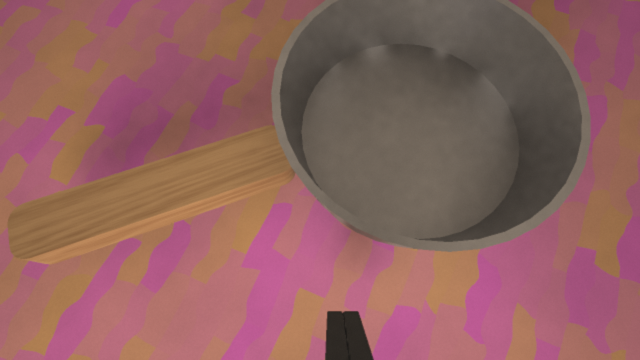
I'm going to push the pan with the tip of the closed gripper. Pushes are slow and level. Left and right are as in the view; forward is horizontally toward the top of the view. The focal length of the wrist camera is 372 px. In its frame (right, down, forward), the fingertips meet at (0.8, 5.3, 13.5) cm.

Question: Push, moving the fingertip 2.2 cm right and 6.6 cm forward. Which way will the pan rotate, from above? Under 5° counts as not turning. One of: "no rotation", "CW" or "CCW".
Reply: no rotation

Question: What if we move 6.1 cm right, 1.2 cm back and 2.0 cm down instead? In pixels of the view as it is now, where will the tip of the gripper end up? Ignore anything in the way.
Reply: (491, 357)
